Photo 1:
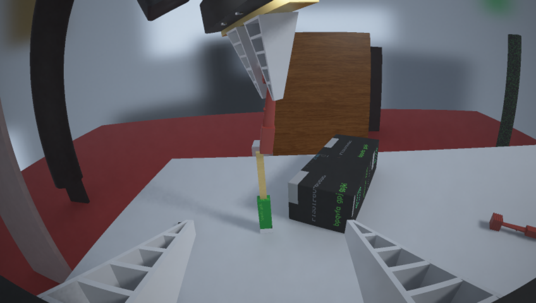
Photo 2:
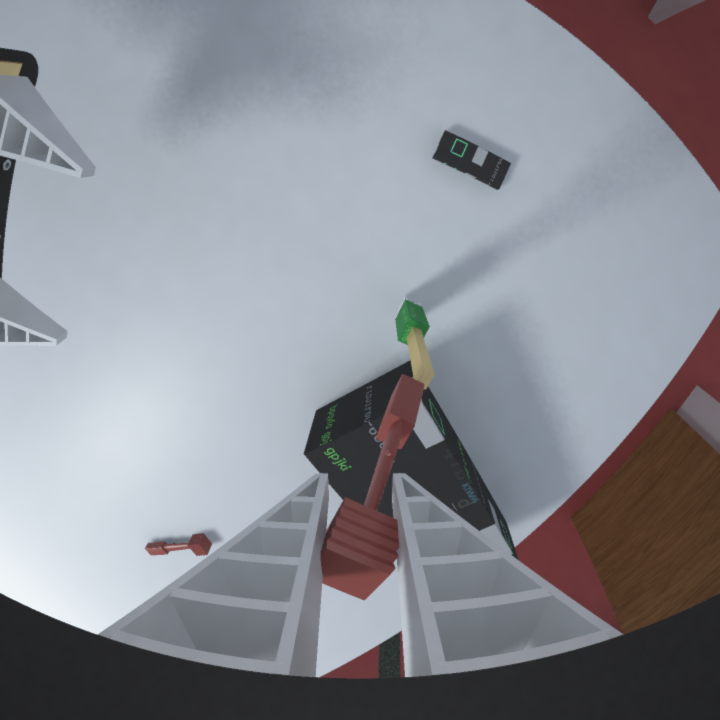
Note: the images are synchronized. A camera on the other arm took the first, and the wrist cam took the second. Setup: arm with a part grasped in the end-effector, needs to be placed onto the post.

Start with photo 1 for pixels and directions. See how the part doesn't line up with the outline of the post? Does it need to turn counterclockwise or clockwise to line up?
clockwise

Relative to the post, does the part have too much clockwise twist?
No.

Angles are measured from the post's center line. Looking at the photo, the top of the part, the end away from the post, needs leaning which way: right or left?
left

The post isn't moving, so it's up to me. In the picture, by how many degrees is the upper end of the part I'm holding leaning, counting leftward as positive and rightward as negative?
-8°

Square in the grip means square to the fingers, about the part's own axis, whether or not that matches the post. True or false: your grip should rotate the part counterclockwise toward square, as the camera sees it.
True

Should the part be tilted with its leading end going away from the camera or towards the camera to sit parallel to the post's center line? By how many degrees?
Towards, 10°

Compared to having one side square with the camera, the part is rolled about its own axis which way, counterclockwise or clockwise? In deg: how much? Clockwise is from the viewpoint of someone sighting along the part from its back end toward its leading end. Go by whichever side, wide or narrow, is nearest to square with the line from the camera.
Hard to tell from this view: somewhere between 8° clockwise and 29° counterclockwise. I'd look again from closer, or from another side.

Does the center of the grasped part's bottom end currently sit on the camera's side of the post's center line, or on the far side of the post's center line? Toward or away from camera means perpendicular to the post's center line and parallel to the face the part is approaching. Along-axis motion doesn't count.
Camera's side

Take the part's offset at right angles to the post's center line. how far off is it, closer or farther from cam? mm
closer, 4 mm

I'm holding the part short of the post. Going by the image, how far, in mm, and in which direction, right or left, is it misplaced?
6 mm, right

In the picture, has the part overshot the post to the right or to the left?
It has overshot to the right.

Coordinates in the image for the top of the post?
(259, 151)

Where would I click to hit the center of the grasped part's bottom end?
(265, 151)

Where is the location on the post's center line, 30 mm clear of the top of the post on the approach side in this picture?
(256, 119)

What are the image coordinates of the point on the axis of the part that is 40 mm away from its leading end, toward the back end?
(269, 108)

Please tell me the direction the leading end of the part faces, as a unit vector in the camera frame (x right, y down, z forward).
[-0.09, 0.85, 0.51]

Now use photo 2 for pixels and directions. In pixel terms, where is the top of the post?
(424, 379)

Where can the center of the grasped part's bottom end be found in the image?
(407, 390)

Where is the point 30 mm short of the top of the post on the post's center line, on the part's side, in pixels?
(435, 426)

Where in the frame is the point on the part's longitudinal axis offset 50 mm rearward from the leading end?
(376, 491)

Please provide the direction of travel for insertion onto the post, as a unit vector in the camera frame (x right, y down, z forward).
[0.05, -0.39, 0.92]

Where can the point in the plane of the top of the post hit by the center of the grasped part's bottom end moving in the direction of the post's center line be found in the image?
(407, 388)

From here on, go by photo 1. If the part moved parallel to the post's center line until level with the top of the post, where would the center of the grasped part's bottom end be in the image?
(265, 153)

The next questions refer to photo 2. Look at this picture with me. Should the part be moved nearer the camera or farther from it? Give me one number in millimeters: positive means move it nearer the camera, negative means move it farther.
+2 mm

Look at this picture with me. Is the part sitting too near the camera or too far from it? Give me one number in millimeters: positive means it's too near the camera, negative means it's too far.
-2 mm
